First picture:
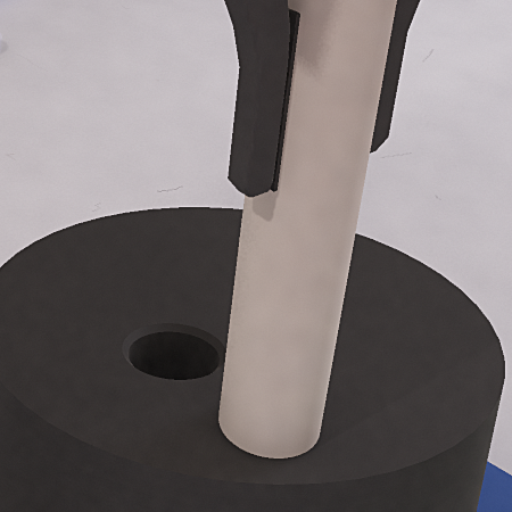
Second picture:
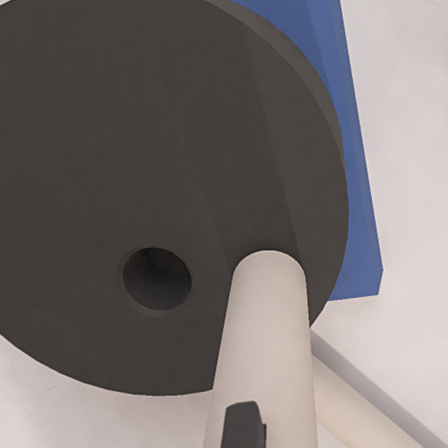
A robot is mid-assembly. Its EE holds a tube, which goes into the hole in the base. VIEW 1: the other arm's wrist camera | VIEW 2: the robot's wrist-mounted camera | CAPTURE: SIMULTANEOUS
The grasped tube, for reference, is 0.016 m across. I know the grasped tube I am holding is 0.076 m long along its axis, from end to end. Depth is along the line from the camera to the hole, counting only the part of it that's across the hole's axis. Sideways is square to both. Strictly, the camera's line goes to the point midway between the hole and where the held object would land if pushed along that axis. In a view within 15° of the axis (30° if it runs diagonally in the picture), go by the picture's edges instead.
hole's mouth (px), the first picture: (174, 350)
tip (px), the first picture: (269, 422)
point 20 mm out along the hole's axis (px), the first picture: (181, 250)
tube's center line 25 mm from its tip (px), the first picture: (288, 293)
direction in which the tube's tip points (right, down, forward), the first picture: [-0.03, 0.87, 0.50]
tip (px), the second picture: (269, 282)
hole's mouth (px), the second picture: (155, 282)
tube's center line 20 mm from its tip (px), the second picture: (266, 343)
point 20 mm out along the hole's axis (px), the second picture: (120, 335)
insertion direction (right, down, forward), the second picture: [0.10, -0.30, 0.95]
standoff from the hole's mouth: 1.2 mm
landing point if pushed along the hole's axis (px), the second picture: (269, 280)
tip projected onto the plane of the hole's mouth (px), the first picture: (268, 429)
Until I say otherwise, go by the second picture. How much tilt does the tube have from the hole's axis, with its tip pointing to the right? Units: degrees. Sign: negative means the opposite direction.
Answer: -6
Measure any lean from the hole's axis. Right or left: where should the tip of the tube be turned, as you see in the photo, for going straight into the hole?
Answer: right
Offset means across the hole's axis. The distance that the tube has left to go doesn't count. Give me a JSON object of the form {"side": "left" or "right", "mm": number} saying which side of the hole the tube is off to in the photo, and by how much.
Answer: {"side": "right", "mm": 23.1}
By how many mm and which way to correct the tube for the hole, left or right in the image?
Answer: 23.1 mm left
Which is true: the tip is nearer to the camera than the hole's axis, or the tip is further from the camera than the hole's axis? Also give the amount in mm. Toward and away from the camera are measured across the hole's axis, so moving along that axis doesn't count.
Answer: nearer, 12.2 mm
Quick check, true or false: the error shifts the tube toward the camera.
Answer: True
